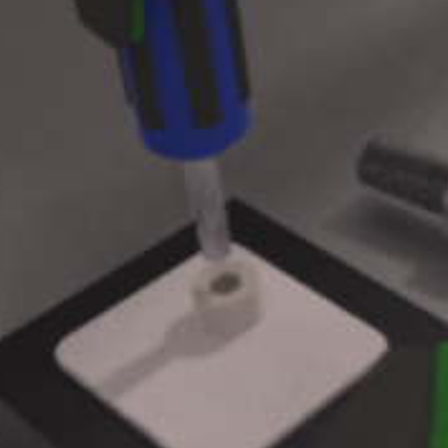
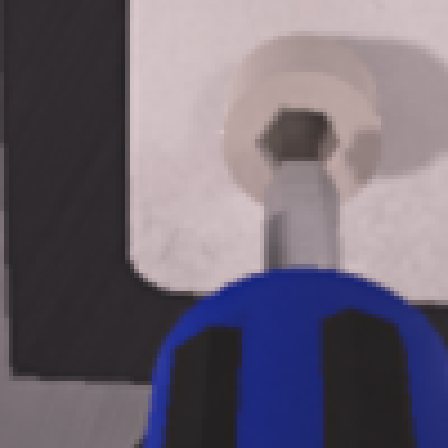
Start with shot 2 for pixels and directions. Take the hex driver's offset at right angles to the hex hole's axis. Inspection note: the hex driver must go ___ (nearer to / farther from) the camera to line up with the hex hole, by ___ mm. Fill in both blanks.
Nearer to, 0.9 mm
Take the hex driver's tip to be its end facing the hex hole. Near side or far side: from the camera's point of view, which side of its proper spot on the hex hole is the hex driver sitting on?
Far side
